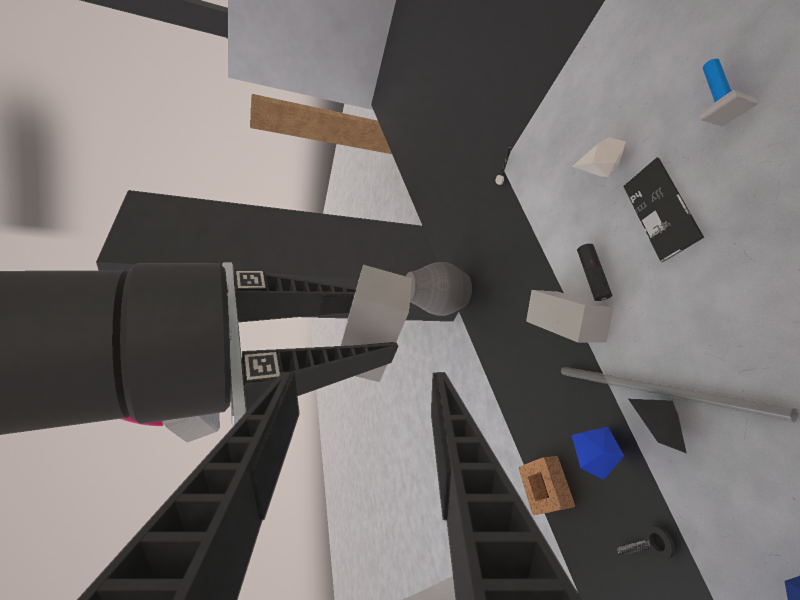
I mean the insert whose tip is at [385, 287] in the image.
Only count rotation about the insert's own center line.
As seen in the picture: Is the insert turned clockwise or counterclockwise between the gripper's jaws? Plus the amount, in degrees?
25° clockwise
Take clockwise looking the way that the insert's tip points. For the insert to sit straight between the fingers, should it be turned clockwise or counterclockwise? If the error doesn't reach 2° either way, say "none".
clockwise
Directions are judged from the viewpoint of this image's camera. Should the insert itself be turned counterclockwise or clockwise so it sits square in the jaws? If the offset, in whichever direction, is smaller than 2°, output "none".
counterclockwise
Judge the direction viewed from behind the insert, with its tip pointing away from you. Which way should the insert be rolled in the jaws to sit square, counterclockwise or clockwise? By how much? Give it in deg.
25° clockwise
